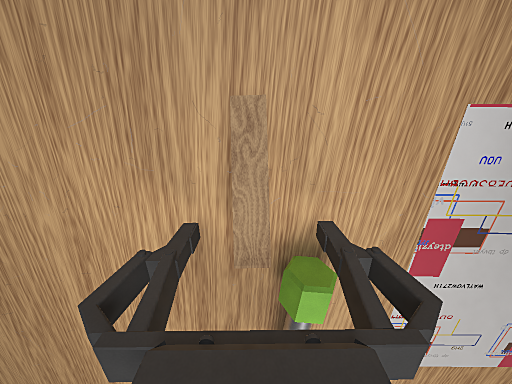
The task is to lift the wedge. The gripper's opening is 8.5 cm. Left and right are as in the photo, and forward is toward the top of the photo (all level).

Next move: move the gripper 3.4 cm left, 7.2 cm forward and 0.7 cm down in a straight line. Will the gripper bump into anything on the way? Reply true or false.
false
